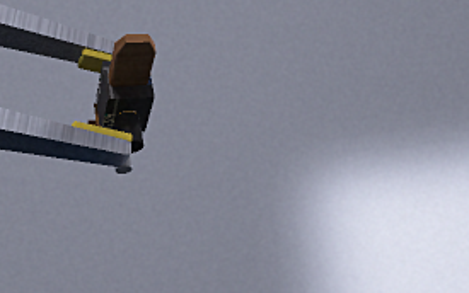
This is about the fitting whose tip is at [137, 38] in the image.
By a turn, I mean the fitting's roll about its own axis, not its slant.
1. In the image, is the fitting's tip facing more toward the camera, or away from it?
Toward
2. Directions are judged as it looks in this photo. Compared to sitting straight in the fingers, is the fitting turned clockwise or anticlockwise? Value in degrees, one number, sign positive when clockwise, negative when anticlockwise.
-12
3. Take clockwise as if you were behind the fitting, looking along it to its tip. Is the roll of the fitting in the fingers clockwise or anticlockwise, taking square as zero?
Clockwise
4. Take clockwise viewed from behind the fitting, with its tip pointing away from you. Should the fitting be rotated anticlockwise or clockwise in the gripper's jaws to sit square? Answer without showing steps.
Anticlockwise
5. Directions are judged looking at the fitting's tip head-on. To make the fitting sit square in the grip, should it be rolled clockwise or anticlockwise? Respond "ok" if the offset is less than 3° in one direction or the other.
Clockwise
